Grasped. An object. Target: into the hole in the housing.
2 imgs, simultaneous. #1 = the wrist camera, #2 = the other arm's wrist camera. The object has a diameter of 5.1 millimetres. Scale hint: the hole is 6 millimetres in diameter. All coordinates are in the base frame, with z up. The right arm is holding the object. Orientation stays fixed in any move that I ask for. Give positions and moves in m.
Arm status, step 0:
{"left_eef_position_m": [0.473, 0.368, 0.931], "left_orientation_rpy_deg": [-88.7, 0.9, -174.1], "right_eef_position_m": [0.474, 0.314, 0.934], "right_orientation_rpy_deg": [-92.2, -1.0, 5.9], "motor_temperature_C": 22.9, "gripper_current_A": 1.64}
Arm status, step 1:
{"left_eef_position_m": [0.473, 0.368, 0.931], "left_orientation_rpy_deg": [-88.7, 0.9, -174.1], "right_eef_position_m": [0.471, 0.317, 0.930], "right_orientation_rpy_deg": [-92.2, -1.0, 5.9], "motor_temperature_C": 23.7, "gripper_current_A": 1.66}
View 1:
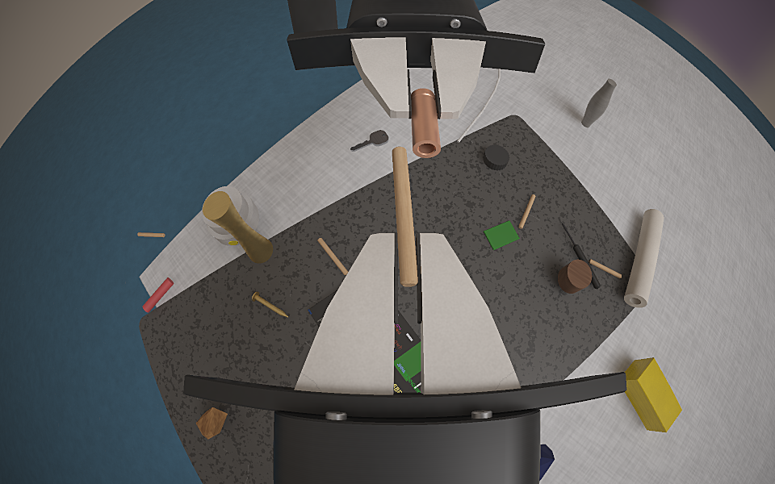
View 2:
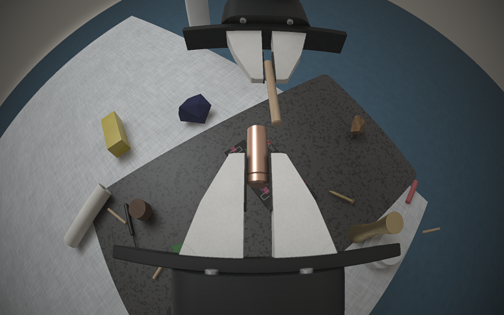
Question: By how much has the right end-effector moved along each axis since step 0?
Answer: [-0.003, 0.003, -0.004]
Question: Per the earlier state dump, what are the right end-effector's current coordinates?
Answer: [0.471, 0.317, 0.930]
